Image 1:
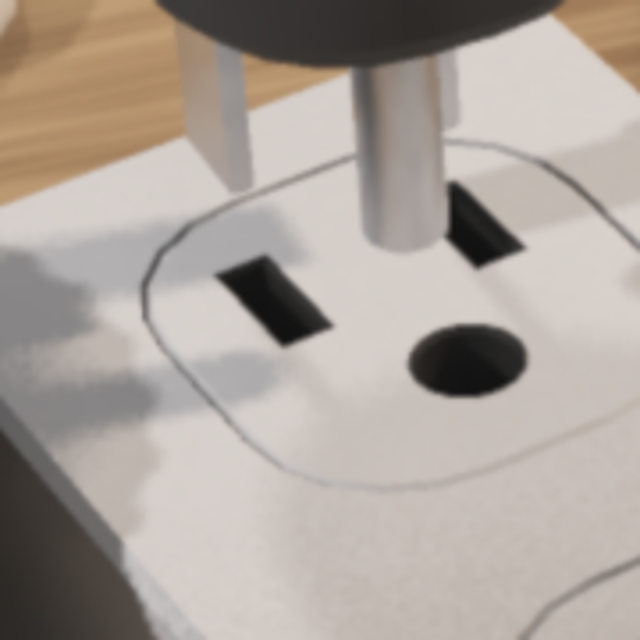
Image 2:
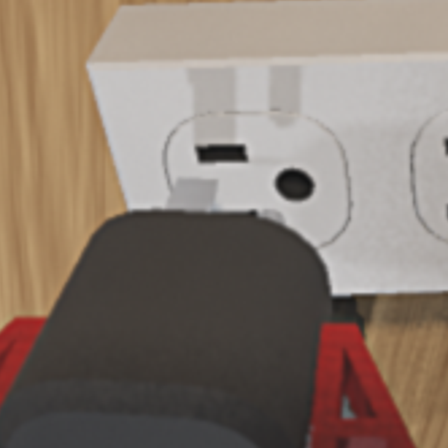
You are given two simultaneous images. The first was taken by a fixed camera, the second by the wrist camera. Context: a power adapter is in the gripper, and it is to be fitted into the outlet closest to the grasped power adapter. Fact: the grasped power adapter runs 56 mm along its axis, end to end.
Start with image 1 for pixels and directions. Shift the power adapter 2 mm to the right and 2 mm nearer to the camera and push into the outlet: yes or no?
No. Swing the power adapter's tail end 2° nearer to the camera, pivoting on its tip. Twist it 5° anticlockwise, as seen from its tail end. Then make that move, and slide it straight in.
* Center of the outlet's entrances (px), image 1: (415, 307)
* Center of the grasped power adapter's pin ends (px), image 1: (361, 181)
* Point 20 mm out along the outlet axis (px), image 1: (390, 2)
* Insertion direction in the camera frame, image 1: [0.05, 0.67, 0.74]
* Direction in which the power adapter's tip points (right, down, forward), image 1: [0.04, 0.70, 0.72]
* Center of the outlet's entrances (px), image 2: (259, 186)
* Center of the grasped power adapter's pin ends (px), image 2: (234, 217)
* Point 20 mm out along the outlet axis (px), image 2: (240, 259)
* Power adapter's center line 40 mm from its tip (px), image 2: (176, 388)
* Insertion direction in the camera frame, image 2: [-0.01, -0.65, 0.76]
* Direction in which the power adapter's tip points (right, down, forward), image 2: [0.01, -0.63, 0.78]
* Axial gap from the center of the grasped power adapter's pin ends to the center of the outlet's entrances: 7 mm
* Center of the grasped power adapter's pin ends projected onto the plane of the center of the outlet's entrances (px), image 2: (241, 192)
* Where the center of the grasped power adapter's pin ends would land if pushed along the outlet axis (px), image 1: (371, 286)

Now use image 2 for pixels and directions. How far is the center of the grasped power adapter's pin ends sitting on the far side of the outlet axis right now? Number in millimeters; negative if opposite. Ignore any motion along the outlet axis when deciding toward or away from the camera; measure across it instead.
2

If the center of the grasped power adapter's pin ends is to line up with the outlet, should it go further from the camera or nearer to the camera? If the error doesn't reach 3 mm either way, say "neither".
neither
